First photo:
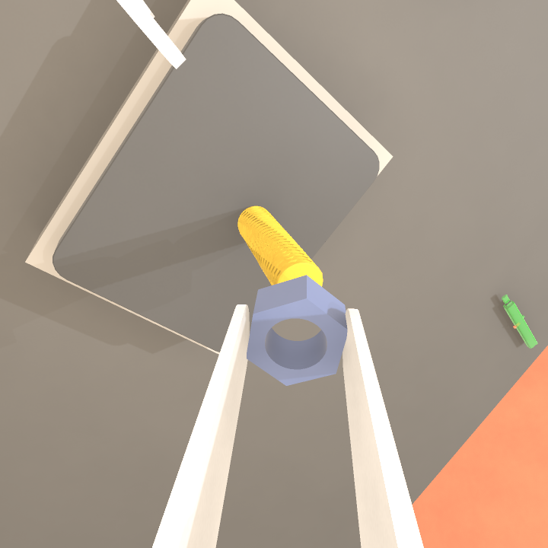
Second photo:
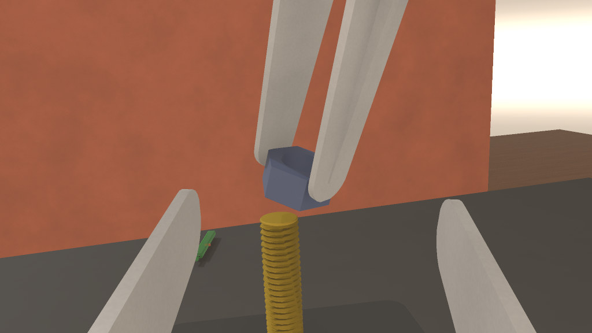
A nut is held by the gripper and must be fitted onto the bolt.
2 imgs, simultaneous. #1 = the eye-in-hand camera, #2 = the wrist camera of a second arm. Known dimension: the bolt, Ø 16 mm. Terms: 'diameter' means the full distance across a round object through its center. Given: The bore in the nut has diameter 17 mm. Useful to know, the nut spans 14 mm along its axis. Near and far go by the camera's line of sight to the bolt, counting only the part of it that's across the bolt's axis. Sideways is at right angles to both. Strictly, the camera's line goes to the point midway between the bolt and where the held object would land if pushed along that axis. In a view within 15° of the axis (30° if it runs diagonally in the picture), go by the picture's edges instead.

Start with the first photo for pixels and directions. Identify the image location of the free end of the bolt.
x=300, y=285
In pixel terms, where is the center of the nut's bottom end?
x=296, y=317
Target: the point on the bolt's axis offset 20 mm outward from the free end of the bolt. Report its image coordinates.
x=324, y=317
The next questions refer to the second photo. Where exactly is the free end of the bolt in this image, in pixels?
x=278, y=217
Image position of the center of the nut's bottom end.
x=294, y=191
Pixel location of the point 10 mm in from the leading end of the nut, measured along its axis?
x=300, y=170
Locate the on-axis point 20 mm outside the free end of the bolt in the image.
x=276, y=169
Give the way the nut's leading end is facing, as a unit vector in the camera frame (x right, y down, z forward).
[-0.21, 0.88, 0.43]
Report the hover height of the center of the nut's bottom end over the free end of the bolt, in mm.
10.2 mm
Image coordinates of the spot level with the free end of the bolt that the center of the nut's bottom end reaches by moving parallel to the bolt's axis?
x=295, y=216
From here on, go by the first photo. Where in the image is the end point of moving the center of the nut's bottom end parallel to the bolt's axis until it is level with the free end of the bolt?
x=286, y=301
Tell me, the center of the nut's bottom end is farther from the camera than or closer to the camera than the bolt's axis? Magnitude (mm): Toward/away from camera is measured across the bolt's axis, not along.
farther, 2.1 mm
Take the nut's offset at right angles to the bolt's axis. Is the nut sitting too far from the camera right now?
Yes
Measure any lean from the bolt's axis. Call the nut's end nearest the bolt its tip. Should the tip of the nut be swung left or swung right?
It should be swung left.
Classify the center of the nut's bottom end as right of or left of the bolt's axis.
left
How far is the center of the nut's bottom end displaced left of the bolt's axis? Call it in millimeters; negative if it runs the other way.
6.6
